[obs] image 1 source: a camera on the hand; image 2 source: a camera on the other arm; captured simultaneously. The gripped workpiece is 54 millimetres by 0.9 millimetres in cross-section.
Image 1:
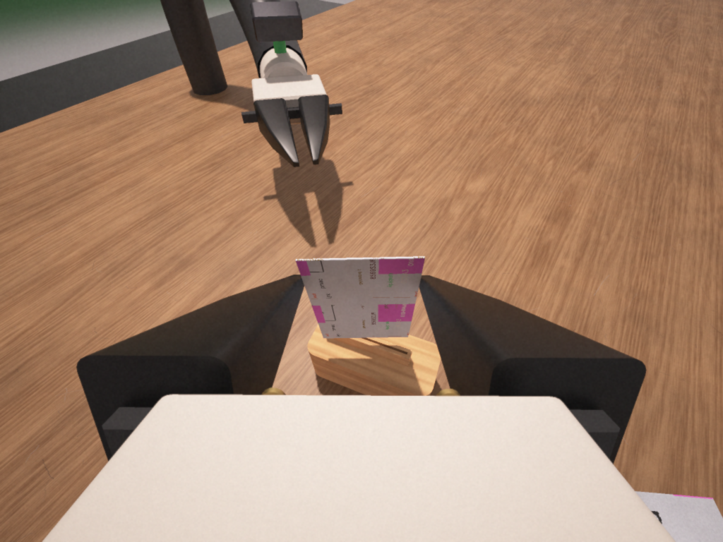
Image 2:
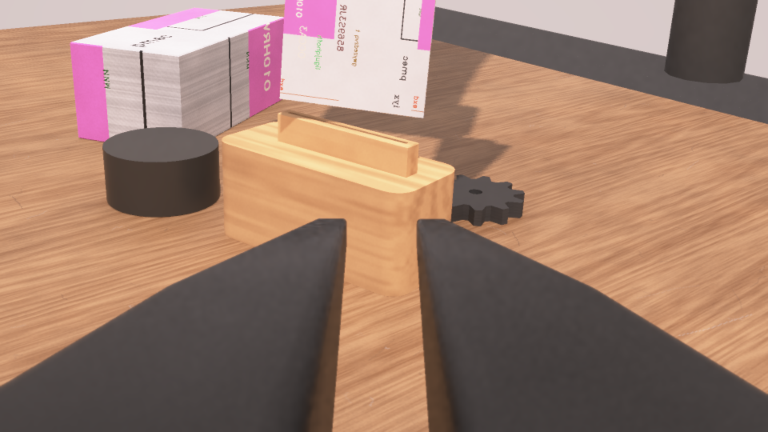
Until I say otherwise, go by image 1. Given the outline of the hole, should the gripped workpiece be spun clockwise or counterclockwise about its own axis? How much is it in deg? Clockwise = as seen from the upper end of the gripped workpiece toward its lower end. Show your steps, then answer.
Across its lower end, its midline runs from x=325, y=337 to x=405, y=336
Matched to the hole, that would run from x=329, y=324 to x=404, y=351
So it's rolled about 22° counterclockwise
=> Clockwise, 22°
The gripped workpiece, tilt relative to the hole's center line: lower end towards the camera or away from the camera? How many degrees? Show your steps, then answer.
Lower end at x=365, y=337
50 mm back along its center line: x=362, y=299
If it were straight, that would be at x=365, y=291
The difference has a component of 7.7 px towards the camera
At about 1.61 px/mm, that's 7.7 / 1.61 = 4.8 mm
Its upper end leans asin(4.8 / 50) = 6° that way, so its lower end points away from the camera
=> Away, 6°
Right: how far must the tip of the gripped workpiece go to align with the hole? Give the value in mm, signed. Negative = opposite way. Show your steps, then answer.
Lower end at x=365, y=337, hole at x=367, y=339
Gap along the axis ≈ 6.6 mm
Pushed straight in, it lands at x=365, y=341
Its miss has a component of 1.7 px left
Scale that way ≈ 1.53 px/mm
Offset = 1.7 / 1.53 = 1.1 mm
=> 1.1
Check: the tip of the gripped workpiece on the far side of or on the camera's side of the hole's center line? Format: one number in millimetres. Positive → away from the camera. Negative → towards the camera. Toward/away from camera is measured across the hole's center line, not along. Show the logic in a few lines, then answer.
Image 1: lower end at x=365, y=337, hole at x=367, y=339
Image 2: lower end at x=350, y=108, hole at x=345, y=127
Let g be the gap along the axis, d the offset away from image 1's camera, and s the offset to the right in image 1
s ≈ -1.1 mm
In image 1 it looks 1.2 mm out along the axis: 0.46 g + 0.89 d = 1.2
In image 2 it looks 6.8 mm out along the axis: 0.96 g - 0.28 d + 0.08 s = 6.8
Solving: g = 6.6 mm, d = -2.1 mm
=> -2.1
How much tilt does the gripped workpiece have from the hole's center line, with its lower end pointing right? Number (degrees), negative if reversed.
1
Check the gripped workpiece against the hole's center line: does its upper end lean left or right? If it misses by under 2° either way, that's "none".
none
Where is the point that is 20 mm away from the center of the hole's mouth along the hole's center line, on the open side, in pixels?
x=367, y=323
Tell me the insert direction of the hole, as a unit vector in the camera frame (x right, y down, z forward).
[0.01, 0.63, 0.78]
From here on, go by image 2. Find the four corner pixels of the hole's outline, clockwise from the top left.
x=288, y=113, x=291, y=112, x=407, y=142, x=404, y=143
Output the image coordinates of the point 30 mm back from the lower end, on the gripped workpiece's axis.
x=357, y=24
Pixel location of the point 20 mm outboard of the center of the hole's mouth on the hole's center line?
x=346, y=72
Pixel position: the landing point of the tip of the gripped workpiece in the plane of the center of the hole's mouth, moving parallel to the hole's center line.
x=349, y=125
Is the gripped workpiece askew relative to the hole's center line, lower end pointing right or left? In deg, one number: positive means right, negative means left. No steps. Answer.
-3
